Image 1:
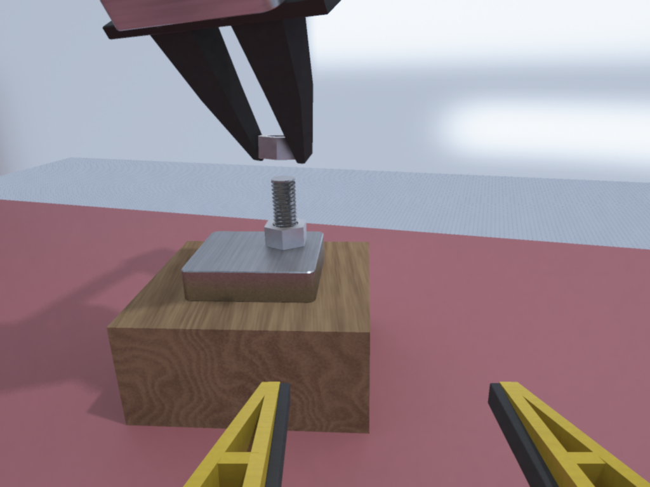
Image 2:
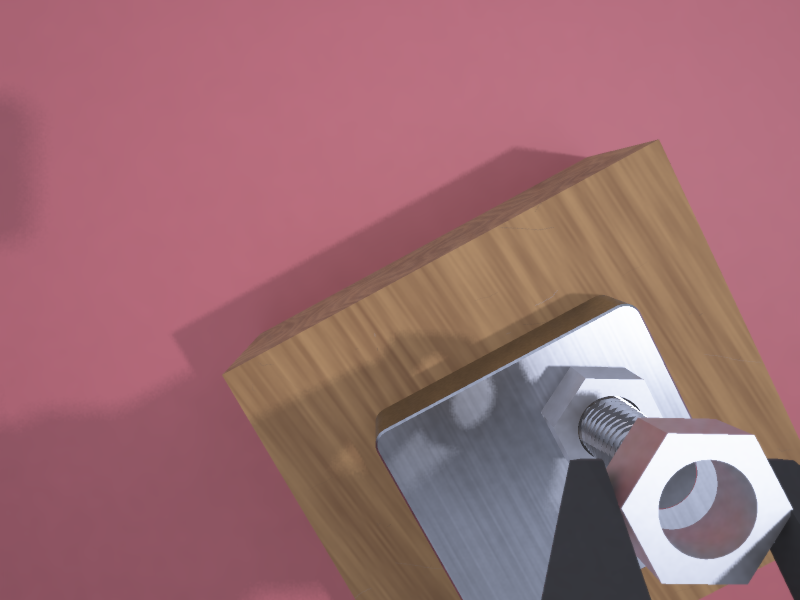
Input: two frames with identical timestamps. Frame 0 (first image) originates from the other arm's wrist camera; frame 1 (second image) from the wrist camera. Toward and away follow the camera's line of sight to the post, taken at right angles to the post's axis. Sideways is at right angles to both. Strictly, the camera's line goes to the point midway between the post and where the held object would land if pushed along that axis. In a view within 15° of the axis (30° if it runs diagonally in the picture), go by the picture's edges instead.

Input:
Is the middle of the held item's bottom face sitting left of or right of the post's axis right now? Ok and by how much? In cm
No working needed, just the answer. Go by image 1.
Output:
0.05 cm left

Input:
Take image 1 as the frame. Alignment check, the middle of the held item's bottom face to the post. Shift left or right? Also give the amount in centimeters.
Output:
0.05 cm right

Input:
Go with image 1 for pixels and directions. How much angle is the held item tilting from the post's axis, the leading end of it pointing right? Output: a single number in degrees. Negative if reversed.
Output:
-3

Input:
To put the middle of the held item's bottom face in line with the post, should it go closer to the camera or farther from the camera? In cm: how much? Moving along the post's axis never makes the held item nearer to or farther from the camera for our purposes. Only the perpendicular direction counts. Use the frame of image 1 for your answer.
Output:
0.35 cm closer

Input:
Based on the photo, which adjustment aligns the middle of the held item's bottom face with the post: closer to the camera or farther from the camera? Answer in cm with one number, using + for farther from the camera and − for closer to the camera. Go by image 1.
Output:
-0.35

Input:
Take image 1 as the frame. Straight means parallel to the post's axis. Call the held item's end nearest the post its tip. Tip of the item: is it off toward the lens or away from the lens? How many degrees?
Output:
Toward the lens, 5°
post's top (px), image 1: (282, 178)
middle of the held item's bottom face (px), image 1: (280, 157)
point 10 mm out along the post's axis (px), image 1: (281, 157)
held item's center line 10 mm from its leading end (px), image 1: (280, 136)
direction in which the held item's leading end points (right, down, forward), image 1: [-0.03, 0.96, 0.27]
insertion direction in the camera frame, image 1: [0.02, 0.93, 0.36]
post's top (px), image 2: (662, 475)
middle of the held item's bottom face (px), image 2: (673, 484)
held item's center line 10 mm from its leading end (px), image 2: (707, 509)
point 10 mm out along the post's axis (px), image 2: (691, 503)
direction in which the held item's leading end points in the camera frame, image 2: [-0.03, -0.03, 1.00]
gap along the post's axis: 0.93 cm
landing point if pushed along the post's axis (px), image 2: (646, 460)
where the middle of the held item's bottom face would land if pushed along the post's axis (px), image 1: (281, 176)
